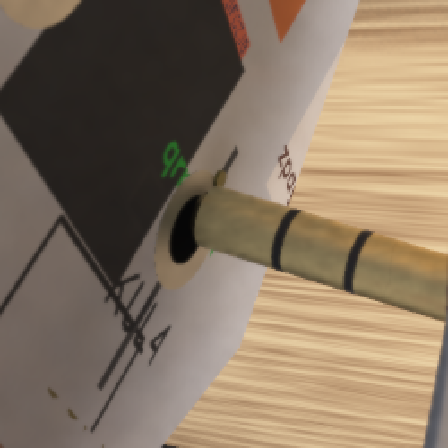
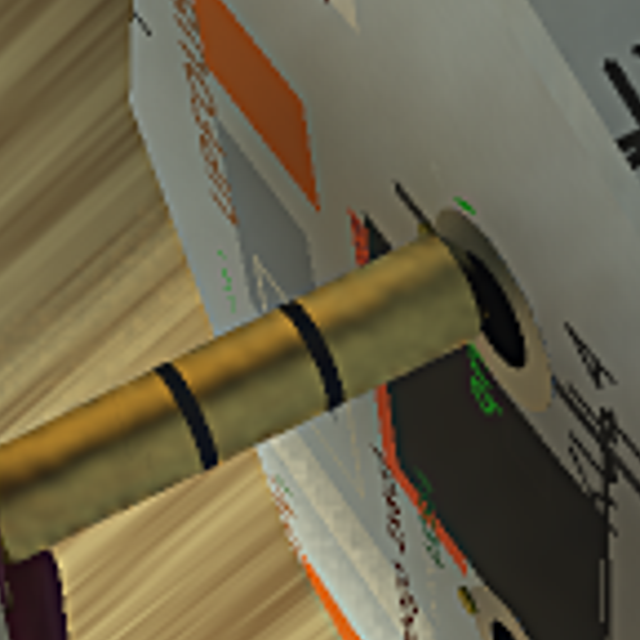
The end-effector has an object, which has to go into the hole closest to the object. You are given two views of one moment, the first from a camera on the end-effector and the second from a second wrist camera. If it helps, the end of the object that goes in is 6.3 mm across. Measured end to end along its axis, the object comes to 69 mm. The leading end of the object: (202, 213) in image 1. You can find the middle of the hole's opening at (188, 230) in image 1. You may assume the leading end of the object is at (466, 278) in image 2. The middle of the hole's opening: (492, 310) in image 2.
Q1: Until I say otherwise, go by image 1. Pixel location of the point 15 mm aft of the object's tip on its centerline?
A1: (342, 256)

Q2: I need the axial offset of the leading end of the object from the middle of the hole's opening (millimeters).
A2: 0

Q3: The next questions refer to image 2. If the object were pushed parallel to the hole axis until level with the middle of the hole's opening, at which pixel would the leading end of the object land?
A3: (469, 277)

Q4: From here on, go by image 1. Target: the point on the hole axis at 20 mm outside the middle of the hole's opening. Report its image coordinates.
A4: (377, 289)

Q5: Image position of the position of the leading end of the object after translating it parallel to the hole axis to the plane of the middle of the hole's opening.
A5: (200, 213)

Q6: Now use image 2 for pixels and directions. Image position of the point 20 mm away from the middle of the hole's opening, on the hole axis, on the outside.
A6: (159, 478)

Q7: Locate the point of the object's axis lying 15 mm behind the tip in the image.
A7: (216, 401)

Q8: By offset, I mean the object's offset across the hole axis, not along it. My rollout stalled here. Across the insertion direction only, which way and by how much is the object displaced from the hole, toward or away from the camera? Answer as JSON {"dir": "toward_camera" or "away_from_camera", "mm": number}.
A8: {"dir": "away_from_camera", "mm": 1}

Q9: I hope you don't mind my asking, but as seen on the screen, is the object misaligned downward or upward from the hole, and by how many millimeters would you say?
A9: Upward, 2 mm

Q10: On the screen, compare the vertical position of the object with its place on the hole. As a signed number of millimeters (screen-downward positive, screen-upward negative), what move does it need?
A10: +2 mm

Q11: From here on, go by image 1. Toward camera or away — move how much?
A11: 1 mm toward the camera.

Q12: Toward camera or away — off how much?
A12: 1 mm away from the camera.

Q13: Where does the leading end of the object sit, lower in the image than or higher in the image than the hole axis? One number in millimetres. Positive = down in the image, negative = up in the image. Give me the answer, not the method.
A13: -2

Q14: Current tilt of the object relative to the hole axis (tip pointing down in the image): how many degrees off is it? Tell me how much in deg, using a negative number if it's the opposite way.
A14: 0
